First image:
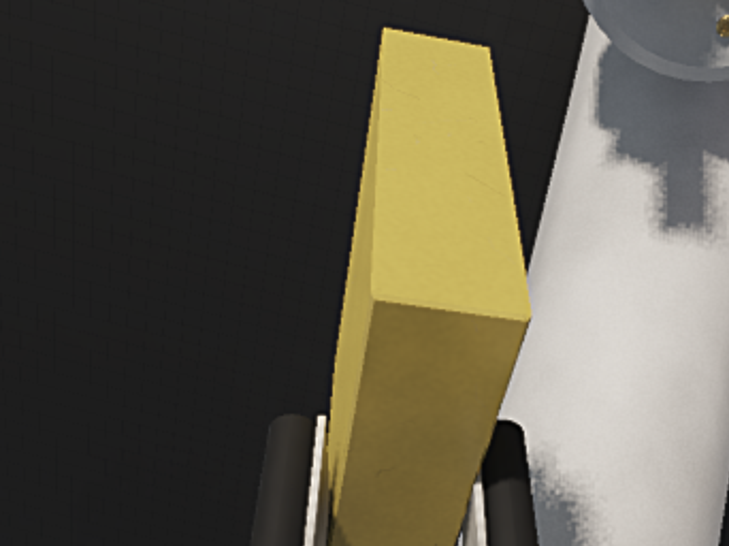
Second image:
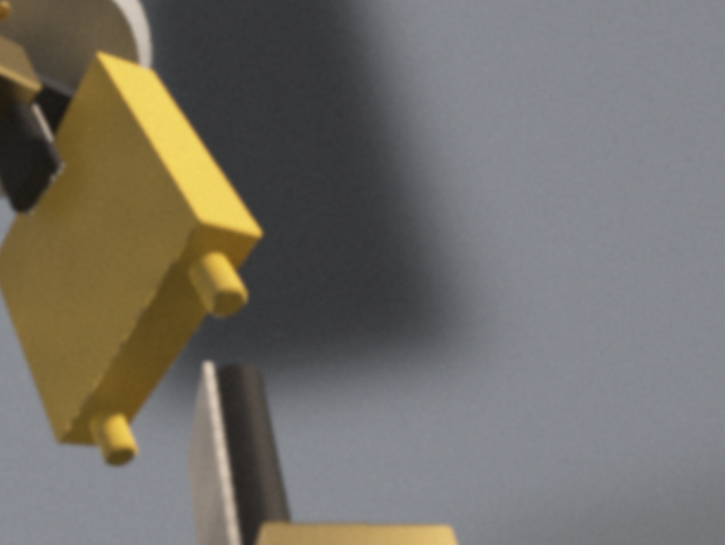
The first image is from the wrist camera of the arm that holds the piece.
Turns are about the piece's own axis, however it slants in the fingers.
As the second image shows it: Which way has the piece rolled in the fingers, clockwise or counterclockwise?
counterclockwise
